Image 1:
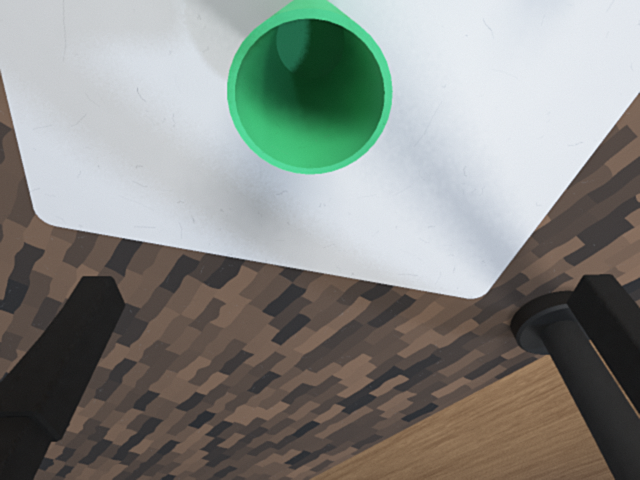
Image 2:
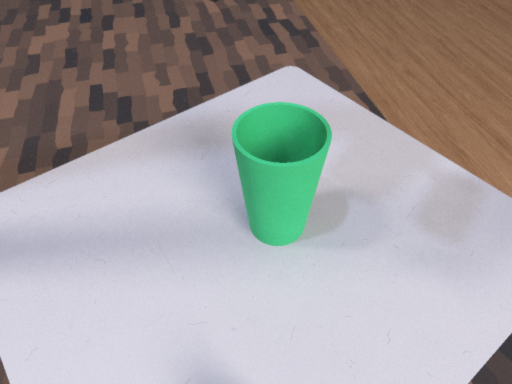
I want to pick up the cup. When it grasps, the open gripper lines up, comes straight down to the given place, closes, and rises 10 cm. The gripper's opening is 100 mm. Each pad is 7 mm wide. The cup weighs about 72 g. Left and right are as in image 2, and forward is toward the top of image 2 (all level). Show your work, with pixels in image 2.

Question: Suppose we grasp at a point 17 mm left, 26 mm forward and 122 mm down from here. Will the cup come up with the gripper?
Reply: Open fingertips: [208, 157] and [288, 93]
Their height above the table: 104 mm
Way in: clear.
The fingers overlap it by 6 mm from their tips.
They meet a corner or a slope.
That's too steep for friction to hold.
Answer: No.
